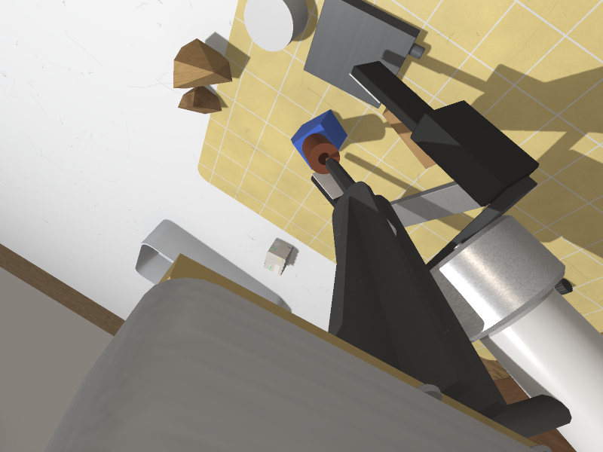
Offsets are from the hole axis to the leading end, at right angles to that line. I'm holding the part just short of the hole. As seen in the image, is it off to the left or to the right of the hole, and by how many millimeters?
To the right, 1.3 mm
